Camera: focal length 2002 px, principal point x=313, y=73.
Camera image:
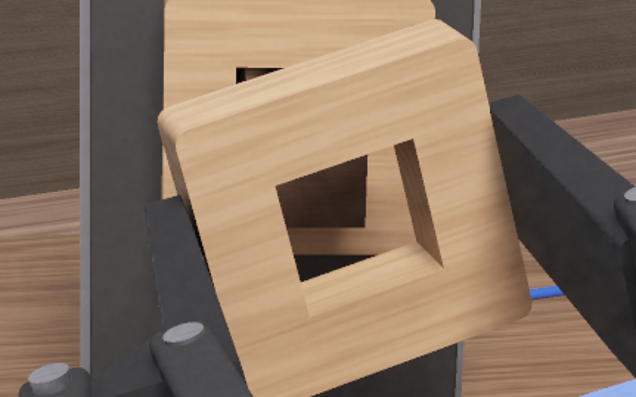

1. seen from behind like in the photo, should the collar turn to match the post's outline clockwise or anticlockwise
clockwise
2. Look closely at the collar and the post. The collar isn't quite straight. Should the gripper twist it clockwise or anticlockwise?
clockwise
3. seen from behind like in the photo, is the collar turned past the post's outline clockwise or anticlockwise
anticlockwise
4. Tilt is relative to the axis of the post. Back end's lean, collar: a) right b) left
a
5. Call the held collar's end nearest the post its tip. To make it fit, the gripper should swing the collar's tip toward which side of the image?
Right
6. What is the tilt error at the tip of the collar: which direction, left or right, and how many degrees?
Left, 11°
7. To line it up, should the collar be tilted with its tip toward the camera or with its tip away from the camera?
Tilt it 4° with its tip away from the camera.
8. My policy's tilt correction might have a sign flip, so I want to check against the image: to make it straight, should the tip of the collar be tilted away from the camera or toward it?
The tip should be tilted away from the camera.
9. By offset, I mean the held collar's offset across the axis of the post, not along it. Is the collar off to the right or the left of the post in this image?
The right
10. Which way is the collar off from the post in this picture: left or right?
right
